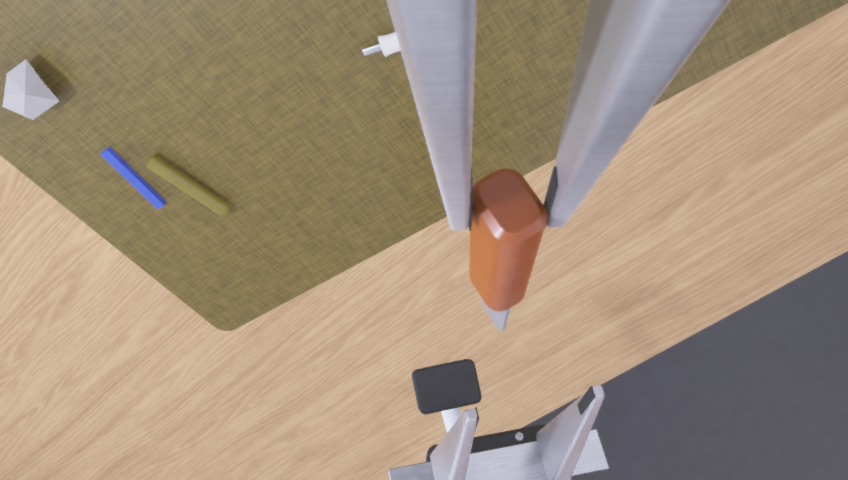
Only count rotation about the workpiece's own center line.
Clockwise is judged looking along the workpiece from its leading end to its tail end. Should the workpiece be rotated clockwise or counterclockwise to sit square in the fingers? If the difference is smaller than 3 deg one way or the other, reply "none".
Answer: Counterclockwise
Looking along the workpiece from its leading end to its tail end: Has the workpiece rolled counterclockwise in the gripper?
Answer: No
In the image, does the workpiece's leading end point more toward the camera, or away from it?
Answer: Away
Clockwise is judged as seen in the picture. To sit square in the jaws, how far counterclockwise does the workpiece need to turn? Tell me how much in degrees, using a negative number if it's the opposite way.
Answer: -29.6
